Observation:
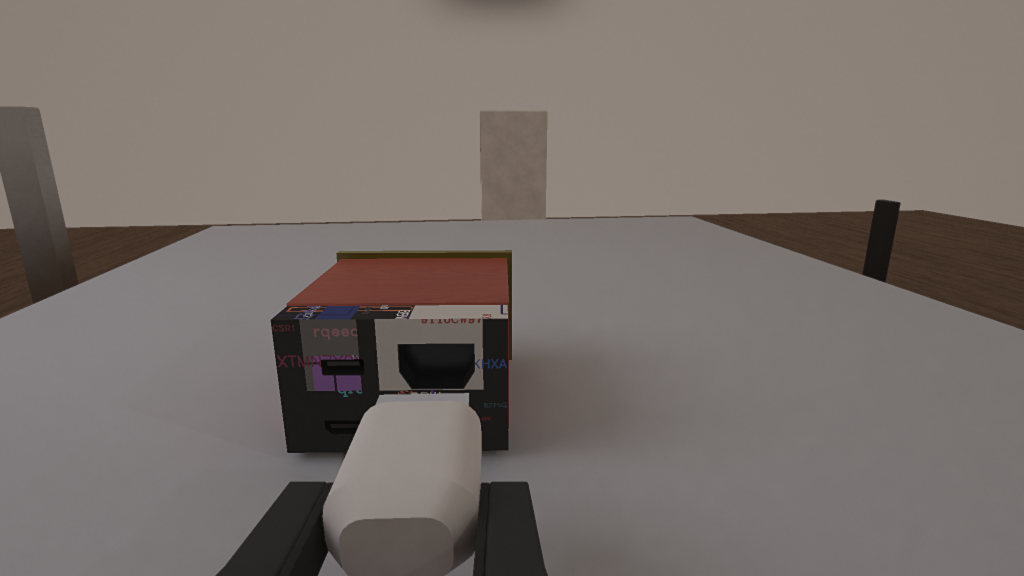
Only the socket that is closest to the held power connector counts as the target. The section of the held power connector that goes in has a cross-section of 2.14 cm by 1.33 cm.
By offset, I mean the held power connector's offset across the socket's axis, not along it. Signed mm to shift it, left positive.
0.7 mm
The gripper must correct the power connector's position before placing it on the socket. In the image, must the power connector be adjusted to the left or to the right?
To the left
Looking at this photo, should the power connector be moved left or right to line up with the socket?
It should be moved left.
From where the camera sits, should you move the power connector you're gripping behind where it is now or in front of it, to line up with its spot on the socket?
Behind
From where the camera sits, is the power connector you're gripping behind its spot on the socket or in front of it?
In front
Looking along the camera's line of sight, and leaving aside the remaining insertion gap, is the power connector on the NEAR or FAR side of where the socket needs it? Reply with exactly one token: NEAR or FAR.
NEAR
